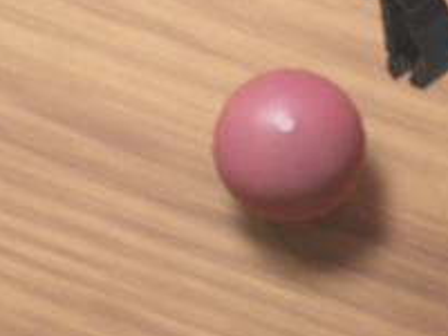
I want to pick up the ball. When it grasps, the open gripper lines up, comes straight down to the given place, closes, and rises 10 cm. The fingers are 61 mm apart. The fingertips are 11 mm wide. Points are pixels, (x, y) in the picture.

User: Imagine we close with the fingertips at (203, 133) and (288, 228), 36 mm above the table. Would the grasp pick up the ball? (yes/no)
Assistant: no
